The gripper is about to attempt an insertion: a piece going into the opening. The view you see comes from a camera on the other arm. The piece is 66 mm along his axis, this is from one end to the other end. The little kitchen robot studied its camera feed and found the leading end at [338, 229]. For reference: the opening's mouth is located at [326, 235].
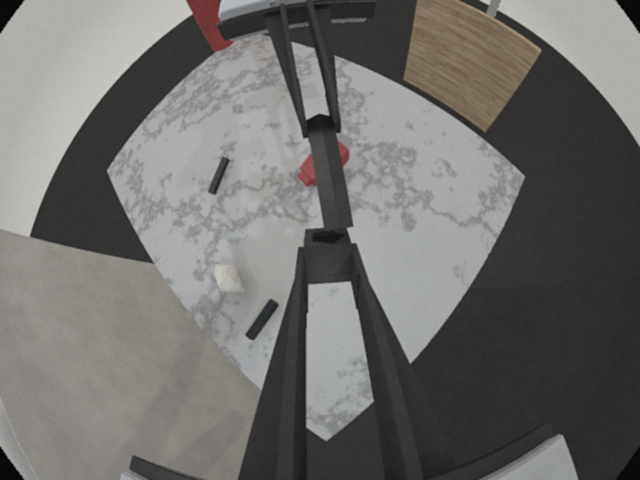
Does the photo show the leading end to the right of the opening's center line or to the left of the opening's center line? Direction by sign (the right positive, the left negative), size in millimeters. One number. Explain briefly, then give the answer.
Leading end at [338, 229], opening at [326, 235]
Gap along the axis ≈ 3.5 mm
Pushed straight in, it lands at [339, 235]
Its miss has a component of 12.5 px to the right
Scale that way ≈ 1.82 px/mm
Offset = 12.5 / 1.82 = 6.9 mm
=> 6.9
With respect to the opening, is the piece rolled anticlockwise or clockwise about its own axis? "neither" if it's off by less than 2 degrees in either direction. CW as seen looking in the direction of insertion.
clockwise
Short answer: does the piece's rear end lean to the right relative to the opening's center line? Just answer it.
no
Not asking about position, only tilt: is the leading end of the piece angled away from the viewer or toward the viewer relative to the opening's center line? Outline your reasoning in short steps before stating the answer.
If it were straight, the piece would be seen about 67° from end-on
It's seen about 92° from end-on
Its rear end leans 92 - 67 = 25° away from the viewer, so its leading end points toward the viewer
=> toward
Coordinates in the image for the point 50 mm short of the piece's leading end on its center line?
[323, 143]
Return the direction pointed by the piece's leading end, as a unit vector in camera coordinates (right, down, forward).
[0.16, 0.99, 0.00]
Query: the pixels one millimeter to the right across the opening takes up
1.8
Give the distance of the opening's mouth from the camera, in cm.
13.0 cm
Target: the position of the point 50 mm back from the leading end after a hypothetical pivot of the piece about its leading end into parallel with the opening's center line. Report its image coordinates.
[334, 134]
